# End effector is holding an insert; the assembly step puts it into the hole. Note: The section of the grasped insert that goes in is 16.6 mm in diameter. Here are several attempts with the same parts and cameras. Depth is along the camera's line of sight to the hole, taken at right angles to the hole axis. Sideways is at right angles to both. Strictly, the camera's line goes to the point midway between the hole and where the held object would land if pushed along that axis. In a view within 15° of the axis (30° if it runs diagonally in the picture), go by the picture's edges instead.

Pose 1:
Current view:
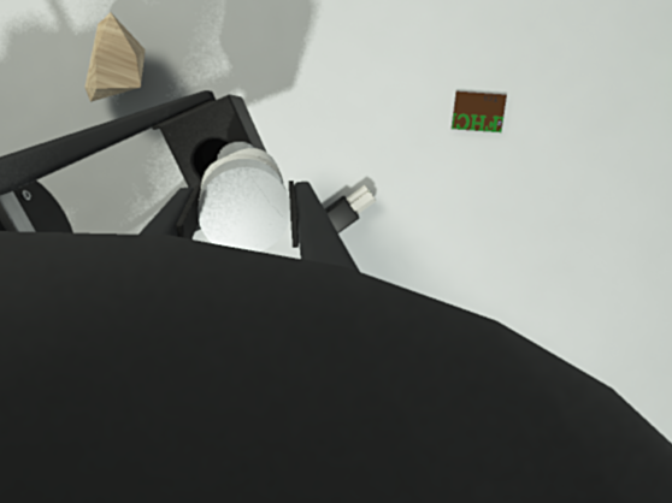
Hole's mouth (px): (215, 160)
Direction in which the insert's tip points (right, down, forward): [-0.17, -0.29, 0.94]

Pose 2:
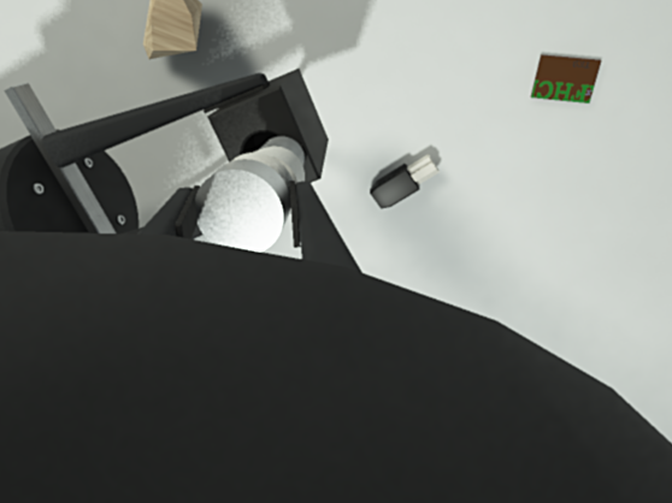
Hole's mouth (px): (265, 154)
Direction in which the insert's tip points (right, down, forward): [0.16, -0.33, 0.93]
